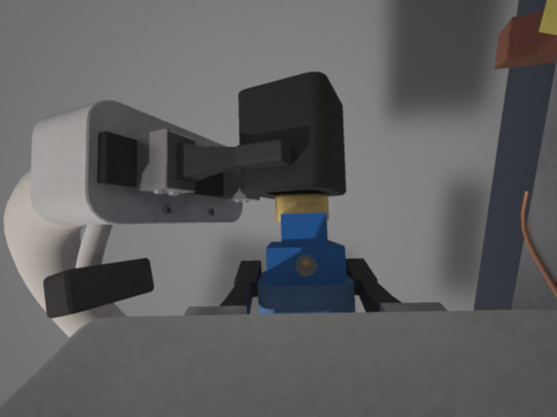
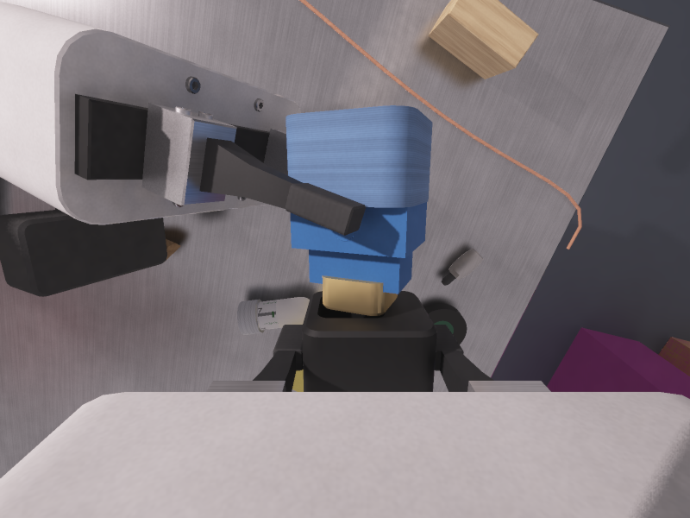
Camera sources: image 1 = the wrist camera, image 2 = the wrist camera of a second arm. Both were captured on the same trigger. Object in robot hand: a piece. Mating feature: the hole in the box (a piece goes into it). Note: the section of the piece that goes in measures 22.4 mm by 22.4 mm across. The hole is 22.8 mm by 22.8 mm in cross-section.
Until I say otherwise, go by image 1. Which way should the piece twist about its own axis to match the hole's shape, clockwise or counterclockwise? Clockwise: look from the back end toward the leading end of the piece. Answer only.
Counterclockwise
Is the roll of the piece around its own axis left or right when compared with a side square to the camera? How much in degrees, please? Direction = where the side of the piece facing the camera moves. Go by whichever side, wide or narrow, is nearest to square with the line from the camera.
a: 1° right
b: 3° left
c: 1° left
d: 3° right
d
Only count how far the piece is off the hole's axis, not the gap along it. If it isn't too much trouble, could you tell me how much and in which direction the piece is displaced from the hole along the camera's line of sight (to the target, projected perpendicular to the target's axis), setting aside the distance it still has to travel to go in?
3 mm away from the camera
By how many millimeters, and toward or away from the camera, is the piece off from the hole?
3 mm away from the camera.
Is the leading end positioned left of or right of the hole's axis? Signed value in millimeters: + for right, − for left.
1
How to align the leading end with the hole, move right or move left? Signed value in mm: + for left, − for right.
1
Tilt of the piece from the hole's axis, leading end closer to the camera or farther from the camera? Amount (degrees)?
0°
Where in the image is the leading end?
(300, 196)
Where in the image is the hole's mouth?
(297, 193)
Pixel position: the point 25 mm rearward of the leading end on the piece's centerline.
(302, 252)
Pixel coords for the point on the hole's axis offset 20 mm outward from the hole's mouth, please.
(298, 239)
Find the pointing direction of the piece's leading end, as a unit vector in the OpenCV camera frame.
[-0.03, -1.00, 0.06]
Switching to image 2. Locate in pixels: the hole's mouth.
(350, 305)
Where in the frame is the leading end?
(361, 301)
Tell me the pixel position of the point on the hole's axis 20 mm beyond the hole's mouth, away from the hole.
(351, 250)
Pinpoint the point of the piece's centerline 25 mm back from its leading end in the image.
(361, 232)
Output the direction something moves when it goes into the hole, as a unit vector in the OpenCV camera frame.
[0.00, 0.97, 0.24]
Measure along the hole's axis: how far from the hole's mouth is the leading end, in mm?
1 mm
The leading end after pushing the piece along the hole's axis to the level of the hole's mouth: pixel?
(361, 305)
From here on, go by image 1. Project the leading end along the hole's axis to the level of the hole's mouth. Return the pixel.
(300, 194)
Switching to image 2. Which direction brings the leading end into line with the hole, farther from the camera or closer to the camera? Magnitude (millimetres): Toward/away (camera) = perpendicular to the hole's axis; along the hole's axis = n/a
0 mm
